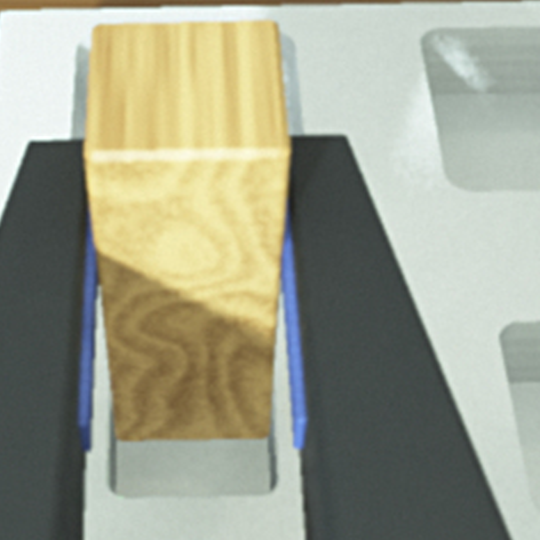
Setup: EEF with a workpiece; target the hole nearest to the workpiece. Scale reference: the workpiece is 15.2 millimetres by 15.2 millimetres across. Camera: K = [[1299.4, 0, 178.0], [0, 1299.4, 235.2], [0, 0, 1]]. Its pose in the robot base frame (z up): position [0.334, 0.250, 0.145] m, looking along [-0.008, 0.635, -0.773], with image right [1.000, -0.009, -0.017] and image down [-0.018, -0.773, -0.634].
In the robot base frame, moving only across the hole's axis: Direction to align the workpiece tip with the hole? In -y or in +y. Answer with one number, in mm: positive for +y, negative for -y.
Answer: -0.8
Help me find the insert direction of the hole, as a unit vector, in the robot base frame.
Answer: [0.00, 0.00, -1.00]
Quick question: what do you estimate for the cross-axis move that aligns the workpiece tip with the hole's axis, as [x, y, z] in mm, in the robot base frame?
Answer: [0.0, -0.8, 0.0]
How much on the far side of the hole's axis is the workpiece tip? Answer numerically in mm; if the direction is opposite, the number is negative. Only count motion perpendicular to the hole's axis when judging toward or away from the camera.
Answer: 0.8
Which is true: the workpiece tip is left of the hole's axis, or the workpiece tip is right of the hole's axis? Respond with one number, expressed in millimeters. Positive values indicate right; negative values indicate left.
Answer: 0.0
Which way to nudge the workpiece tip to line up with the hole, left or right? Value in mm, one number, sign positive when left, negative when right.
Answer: 0.0
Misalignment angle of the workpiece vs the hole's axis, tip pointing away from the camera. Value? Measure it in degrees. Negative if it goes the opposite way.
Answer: 0
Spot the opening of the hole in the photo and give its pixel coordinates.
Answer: (191, 420)
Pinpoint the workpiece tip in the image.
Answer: (191, 377)
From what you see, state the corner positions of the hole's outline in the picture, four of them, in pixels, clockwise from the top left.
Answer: (111, 354), (269, 351), (278, 493), (107, 496)
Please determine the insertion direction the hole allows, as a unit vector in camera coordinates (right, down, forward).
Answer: [0.02, 0.63, 0.77]
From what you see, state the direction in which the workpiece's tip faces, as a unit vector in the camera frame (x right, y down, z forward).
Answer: [0.02, 0.63, 0.77]
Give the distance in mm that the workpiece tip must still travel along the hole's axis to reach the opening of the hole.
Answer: 7.1 mm
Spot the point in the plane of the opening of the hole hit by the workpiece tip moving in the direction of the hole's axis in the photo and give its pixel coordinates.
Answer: (192, 414)
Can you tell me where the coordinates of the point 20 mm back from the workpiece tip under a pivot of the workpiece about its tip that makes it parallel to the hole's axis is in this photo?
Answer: (189, 254)
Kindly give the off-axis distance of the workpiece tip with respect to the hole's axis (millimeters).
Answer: 0.8 mm
